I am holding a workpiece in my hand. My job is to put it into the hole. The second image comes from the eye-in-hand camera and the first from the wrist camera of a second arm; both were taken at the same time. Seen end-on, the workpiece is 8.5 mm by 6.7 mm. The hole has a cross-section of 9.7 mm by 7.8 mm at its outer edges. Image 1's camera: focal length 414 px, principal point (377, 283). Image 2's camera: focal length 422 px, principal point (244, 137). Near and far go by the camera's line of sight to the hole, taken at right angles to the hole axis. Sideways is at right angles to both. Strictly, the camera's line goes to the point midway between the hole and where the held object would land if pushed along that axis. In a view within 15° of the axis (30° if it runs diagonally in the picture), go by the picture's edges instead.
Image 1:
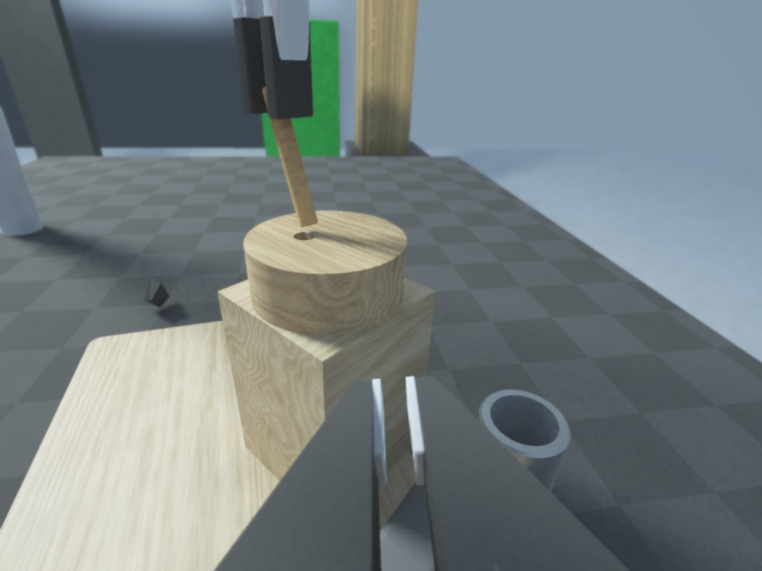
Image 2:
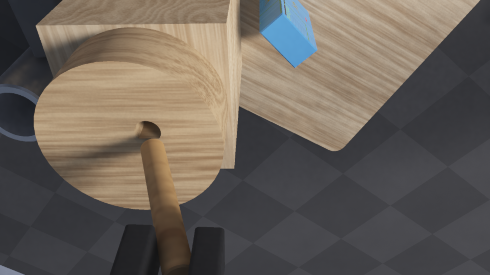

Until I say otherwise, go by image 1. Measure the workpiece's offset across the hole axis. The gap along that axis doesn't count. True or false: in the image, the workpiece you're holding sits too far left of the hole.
False
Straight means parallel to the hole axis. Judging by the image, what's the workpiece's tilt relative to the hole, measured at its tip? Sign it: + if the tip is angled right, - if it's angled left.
12°
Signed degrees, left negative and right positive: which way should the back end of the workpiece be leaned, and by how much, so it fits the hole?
+12°
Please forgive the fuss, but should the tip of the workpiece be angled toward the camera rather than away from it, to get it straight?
No
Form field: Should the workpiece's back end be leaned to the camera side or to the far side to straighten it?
The back end should be leaned 14° to the camera side.
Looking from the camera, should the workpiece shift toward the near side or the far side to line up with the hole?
Near side
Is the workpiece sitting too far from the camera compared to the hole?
Yes
